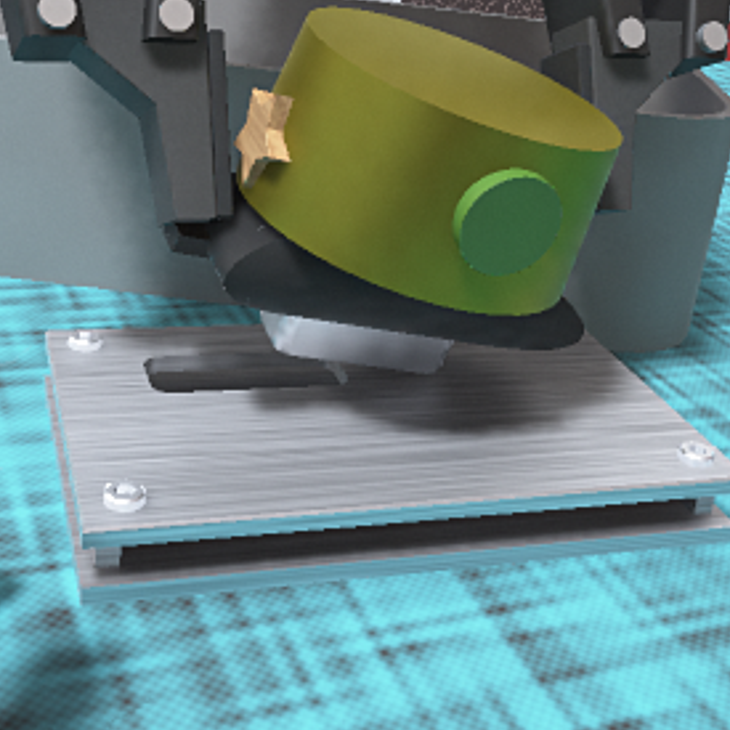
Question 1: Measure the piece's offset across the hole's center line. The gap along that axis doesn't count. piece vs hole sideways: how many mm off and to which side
15.1 mm, right

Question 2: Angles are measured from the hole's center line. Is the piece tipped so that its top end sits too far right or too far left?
right

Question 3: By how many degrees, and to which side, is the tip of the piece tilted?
14° to the left

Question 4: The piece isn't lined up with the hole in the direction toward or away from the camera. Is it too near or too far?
Too far

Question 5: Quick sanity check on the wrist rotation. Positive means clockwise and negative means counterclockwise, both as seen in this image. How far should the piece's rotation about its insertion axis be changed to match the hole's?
3°

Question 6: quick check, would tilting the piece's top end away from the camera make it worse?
no
